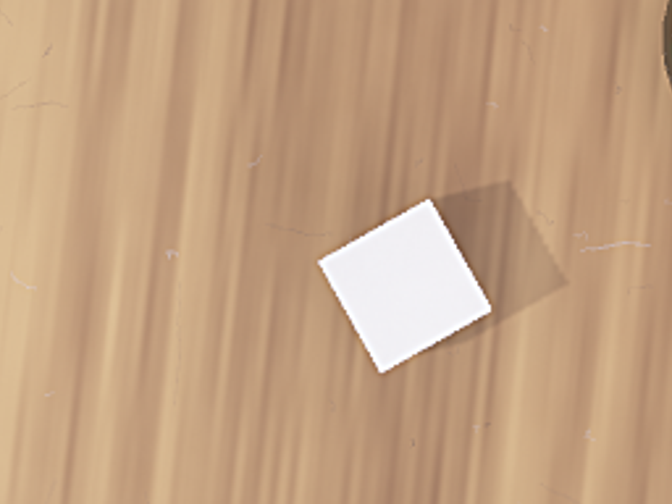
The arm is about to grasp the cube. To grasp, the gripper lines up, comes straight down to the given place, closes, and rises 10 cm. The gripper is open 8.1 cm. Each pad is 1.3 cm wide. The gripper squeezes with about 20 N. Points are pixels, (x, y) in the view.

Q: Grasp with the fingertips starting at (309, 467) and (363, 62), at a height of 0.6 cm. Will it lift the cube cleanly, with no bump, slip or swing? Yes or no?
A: No
